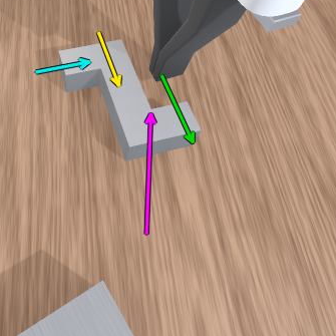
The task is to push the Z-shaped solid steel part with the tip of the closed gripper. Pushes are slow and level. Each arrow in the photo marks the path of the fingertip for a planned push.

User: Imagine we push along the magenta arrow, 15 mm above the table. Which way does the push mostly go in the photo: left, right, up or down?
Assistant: up

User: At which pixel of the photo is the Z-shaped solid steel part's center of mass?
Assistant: (123, 96)

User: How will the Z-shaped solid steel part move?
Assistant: It slides, and turns counterclockwise by about 10° (seen from above).
